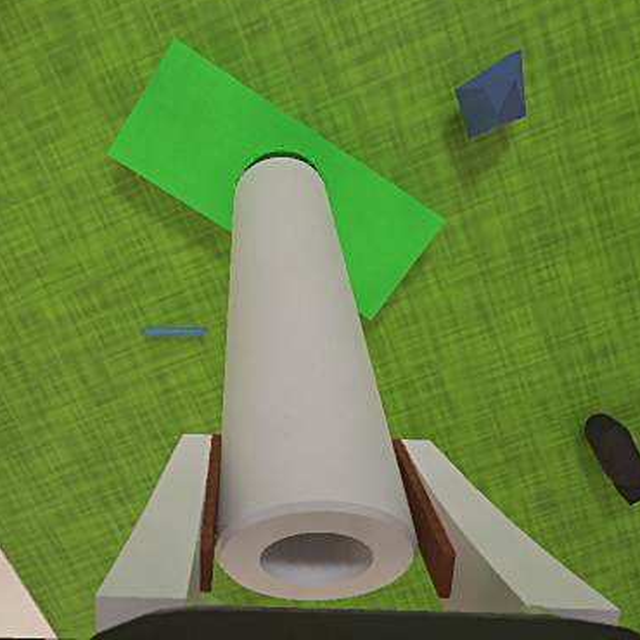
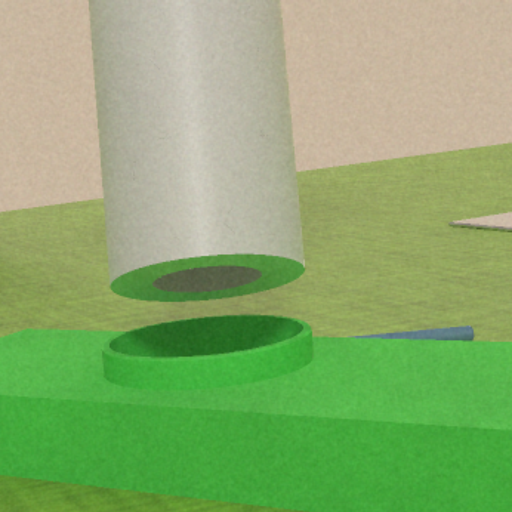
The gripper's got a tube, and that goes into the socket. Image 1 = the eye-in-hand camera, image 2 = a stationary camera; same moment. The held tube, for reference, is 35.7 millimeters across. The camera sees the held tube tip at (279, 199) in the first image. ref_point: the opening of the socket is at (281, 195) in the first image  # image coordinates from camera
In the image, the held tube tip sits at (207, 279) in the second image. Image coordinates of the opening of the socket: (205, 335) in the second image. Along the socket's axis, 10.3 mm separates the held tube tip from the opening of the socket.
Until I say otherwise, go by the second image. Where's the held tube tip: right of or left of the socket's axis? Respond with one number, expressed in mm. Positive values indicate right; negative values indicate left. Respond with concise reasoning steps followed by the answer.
Leading end at (207, 279), socket at (205, 335)
Gap along the axis ≈ 10.3 mm
Pushed straight in, it lands at (211, 334)
Its miss has a component of 6.3 px right
Scale that way ≈ 5.41 px/mm
Offset = 6.3 / 5.41 = 1.2 mm
Final answer: 1.2
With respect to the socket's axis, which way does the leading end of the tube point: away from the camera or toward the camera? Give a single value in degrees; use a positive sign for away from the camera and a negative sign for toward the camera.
-21
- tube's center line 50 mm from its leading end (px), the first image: (288, 282)
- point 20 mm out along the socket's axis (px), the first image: (284, 203)
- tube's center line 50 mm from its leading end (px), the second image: (185, 18)
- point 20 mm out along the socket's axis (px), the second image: (196, 226)
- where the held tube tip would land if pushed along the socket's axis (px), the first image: (278, 195)
